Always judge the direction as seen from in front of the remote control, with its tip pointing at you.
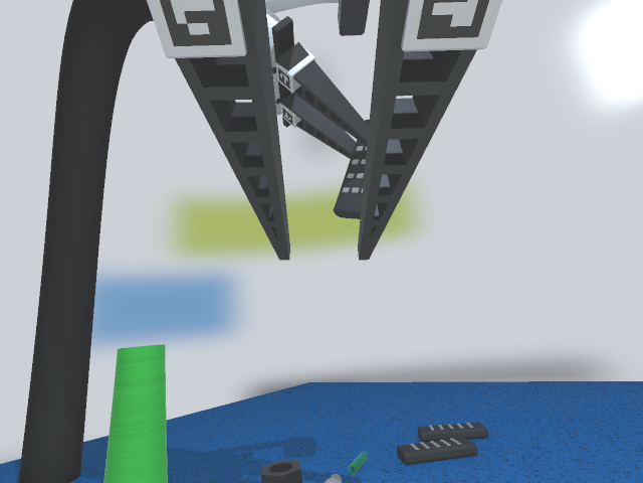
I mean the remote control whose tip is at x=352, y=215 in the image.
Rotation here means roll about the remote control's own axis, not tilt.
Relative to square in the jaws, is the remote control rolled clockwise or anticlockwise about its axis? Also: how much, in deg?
anticlockwise, 32 deg
